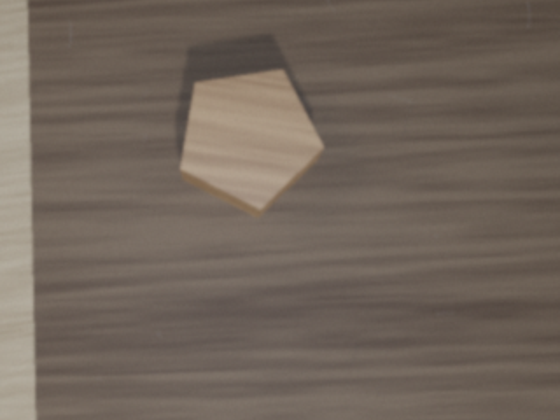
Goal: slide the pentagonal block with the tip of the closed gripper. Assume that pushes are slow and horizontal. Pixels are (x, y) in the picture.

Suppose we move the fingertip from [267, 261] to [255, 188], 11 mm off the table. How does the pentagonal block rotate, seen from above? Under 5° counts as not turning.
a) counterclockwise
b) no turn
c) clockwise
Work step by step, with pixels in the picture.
In the picture, it goes mostly up.
The center of mass is at [247, 141].
The push's line passes through the center of mass.
Pushing up, through the center of mass, slides it with almost no turn.
Answer: b
